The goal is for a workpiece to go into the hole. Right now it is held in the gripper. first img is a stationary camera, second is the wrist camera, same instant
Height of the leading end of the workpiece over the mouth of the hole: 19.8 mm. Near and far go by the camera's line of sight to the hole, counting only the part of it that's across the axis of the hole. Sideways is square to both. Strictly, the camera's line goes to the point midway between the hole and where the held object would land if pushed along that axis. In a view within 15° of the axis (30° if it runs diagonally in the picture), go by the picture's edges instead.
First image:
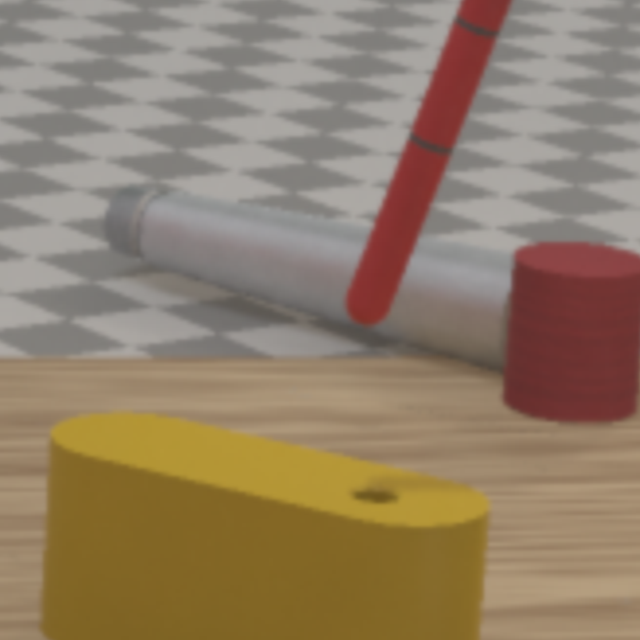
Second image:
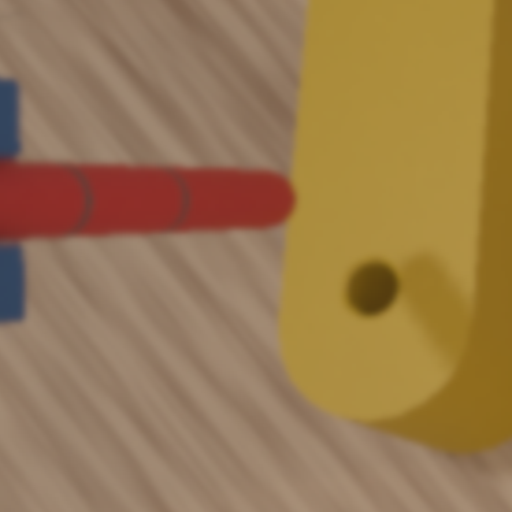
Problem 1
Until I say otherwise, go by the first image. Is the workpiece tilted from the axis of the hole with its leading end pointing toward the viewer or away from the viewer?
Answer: Away

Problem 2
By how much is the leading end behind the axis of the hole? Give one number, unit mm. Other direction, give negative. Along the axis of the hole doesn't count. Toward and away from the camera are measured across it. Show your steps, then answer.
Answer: The first image: leading end at [360, 322], hole at [374, 494]
The second image: leading end at [277, 198], hole at [370, 287]
Let g be the gap along the axis, d the offset away from the first image's camera, and s the offset to the right in the first image
s ≈ -3.1 mm
In the first image it looks 19.4 mm out along the axis: 0.95 g + 0.3 d = 19.4
In the second image it looks -3.2 mm across the axis (down is positive): -0.81 d + 0.58 s = -3.2
Solving: g = 19.9 mm, d = 1.7 mm
=> 1.7

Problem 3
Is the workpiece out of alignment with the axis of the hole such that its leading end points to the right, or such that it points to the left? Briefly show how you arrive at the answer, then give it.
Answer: Leading end at [360, 322]
30 mm back along its center line: [453, 85]
If it were straight, that would be at [378, 66]
The difference has a component of 76.4 px to the right
At about 8.9 px/mm, that's 76.4 / 8.9 = 8.6 mm
Its rear end leans asin(8.6 / 30) = 17° that way, so its leading end points to the left
=> Left

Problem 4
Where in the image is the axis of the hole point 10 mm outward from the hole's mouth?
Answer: [380, 411]

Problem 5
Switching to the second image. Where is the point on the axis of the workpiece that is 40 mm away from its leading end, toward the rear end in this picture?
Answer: [32, 200]

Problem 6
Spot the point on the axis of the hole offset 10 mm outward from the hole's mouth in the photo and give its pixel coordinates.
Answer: [324, 263]

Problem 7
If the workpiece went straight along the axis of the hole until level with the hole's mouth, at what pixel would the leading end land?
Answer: [374, 252]

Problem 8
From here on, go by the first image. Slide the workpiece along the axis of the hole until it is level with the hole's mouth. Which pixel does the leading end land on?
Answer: [348, 487]
